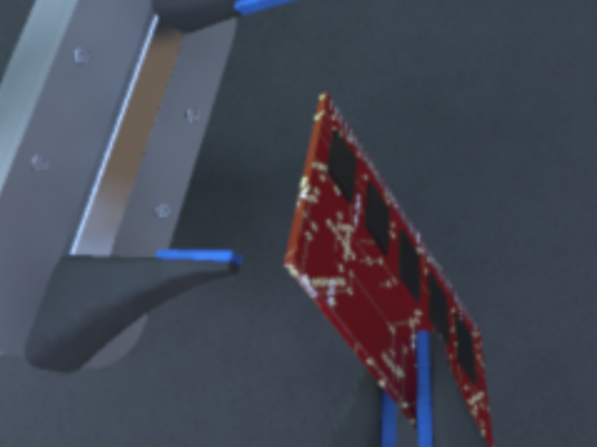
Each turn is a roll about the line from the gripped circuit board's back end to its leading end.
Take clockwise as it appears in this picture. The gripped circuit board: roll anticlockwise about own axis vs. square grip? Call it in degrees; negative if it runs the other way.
27

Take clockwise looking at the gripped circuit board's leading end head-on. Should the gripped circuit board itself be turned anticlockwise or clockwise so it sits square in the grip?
Anticlockwise
